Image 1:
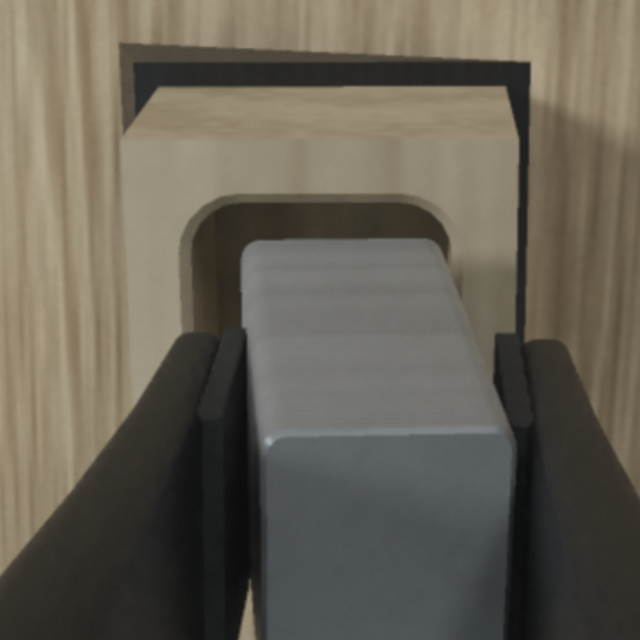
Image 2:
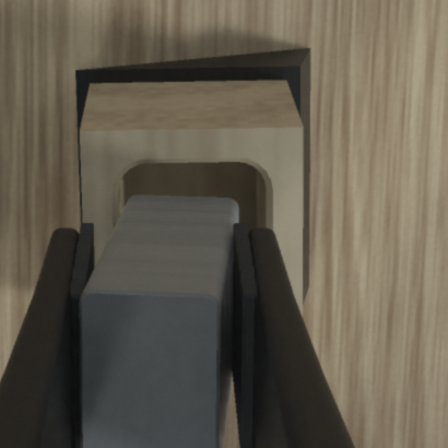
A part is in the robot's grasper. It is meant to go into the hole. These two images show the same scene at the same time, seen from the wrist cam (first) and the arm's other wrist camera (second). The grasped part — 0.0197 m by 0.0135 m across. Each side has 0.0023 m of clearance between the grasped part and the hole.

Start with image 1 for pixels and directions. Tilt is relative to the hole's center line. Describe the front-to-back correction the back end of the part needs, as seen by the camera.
Leaning toward the camera
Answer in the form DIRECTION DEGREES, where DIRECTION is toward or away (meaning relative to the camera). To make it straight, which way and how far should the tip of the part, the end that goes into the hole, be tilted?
away 3
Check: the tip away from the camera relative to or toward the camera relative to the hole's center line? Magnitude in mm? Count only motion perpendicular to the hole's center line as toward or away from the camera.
toward, 1.0 mm
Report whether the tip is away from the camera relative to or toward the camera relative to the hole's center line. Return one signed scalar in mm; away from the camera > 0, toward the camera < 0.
-1.0
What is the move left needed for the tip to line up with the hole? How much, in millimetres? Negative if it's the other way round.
+1.3
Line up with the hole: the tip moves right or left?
left
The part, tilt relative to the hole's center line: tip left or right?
left
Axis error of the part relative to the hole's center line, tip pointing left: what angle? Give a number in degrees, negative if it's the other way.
+7
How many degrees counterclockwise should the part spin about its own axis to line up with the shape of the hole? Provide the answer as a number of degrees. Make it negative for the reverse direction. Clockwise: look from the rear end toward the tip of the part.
+1
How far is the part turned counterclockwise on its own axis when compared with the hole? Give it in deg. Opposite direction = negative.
-1
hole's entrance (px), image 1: (322,374)
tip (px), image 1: (340,375)
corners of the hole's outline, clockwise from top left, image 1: (188,205), (452,205), (449,535), (199,534)
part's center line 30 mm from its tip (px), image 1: (380,569)
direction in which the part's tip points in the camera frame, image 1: [-0.09, -0.40, 0.91]
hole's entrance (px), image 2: (193,258)
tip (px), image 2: (182,274)
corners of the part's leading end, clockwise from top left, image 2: (127,193), (239,197), (237,354), (127,349)
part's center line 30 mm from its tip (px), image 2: (153,376)
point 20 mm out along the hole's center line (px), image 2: (197,330)
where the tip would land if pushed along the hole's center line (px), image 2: (181,264)
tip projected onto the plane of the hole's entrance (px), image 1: (342,363)
